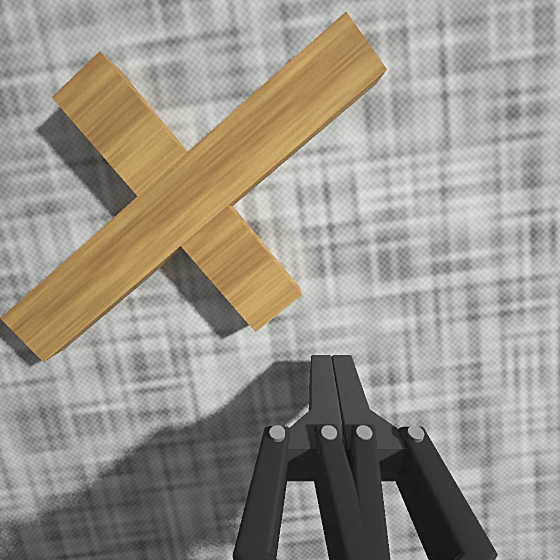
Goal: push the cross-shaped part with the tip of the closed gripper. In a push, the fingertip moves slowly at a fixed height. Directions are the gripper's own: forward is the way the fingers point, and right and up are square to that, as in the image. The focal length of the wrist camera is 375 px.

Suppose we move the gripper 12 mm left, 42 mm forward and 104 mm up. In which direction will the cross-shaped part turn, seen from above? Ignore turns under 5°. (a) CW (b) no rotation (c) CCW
c

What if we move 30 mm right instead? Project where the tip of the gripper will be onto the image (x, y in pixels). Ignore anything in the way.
[407, 371]

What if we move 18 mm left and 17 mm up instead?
[284, 338]
